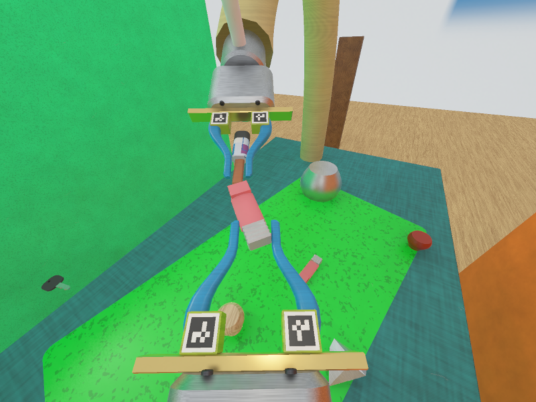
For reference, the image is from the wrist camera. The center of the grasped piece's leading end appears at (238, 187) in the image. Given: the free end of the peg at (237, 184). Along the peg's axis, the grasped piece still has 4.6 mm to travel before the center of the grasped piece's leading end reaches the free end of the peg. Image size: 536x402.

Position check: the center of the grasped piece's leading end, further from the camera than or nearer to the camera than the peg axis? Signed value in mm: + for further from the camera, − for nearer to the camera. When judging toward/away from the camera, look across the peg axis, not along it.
-1.3
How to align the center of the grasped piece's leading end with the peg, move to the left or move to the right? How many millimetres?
left, 1.0 mm
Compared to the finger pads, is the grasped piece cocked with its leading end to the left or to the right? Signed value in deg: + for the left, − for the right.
+21
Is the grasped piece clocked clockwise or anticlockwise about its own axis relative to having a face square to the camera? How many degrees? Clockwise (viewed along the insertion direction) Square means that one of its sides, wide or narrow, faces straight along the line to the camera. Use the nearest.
clockwise, 6 degrees
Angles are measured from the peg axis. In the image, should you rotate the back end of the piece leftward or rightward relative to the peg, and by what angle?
Leftward, 19°
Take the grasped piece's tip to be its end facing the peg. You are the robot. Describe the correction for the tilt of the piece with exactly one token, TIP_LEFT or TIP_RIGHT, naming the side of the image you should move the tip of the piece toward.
TIP_RIGHT
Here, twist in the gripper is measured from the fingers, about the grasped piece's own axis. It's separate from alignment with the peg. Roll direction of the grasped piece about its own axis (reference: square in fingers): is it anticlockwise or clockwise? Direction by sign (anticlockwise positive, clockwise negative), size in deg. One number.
+2
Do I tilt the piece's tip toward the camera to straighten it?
Yes.
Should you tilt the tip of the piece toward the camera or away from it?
toward
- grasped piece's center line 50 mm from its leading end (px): (258, 239)
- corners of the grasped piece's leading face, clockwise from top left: (227, 185), (246, 180), (248, 189), (230, 195)
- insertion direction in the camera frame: [-0.01, -0.81, 0.58]
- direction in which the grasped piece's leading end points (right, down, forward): [-0.36, -0.70, 0.62]
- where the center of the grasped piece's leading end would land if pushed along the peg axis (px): (238, 183)
